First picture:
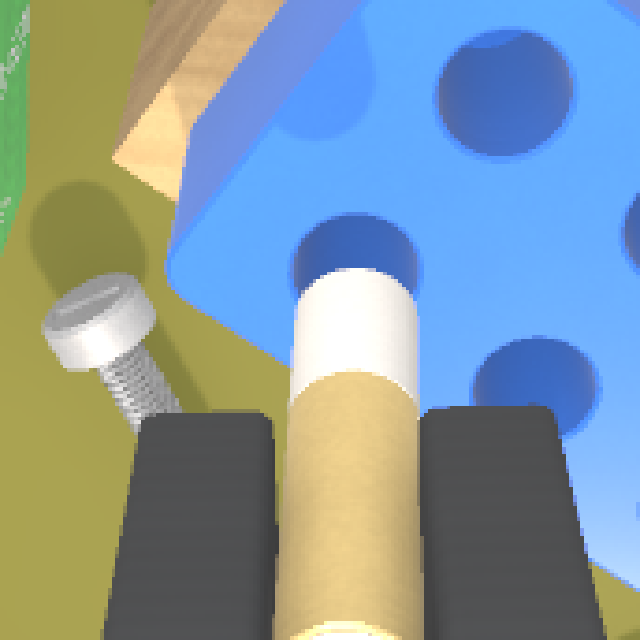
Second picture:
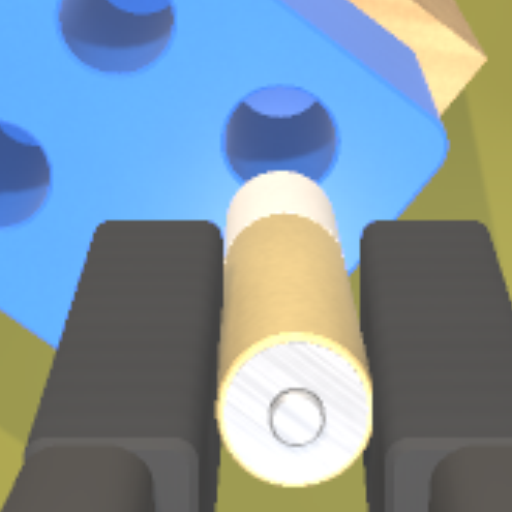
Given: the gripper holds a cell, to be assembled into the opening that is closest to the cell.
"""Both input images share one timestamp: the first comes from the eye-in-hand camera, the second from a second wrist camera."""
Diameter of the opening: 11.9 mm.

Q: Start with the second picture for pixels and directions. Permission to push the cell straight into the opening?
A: Not yet. Tilt the cell's tail end 6 deg away from the viewer, pivoting on its tip. Move the cell 3.3 mm toward the viewer. Then push it straight in.
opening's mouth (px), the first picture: (355, 273)
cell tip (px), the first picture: (356, 317)
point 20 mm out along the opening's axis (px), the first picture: (356, 381)
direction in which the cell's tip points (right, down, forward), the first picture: [0.08, -0.62, 0.78]
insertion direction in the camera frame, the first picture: [0.06, -0.54, 0.84]
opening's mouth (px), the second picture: (280, 142)
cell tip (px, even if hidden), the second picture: (280, 223)
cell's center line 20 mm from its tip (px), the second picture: (286, 291)
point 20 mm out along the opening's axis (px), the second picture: (281, 211)
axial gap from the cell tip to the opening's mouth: 14.7 mm
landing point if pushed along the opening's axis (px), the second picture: (280, 172)
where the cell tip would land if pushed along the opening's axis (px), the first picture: (355, 242)
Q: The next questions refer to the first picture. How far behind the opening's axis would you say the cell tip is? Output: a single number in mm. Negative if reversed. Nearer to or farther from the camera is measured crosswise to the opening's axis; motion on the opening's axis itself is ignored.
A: -3.3
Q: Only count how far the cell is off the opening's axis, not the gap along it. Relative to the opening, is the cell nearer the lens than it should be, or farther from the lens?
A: Nearer
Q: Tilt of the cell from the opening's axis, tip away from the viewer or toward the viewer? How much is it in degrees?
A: 6 deg toward
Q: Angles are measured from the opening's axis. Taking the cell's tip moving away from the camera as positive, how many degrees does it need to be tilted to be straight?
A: 6°
